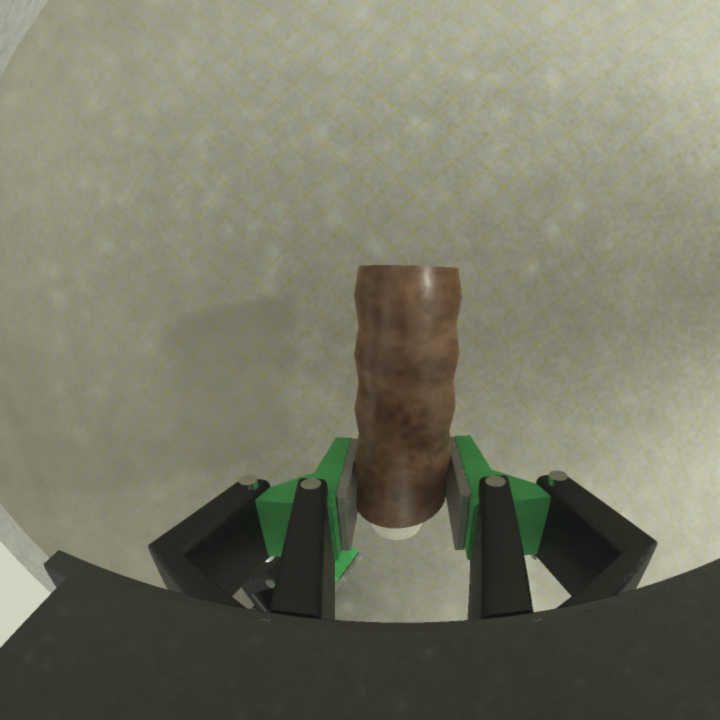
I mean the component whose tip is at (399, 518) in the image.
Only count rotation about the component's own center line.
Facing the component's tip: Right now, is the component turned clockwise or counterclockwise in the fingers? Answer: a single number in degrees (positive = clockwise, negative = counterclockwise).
-17.2
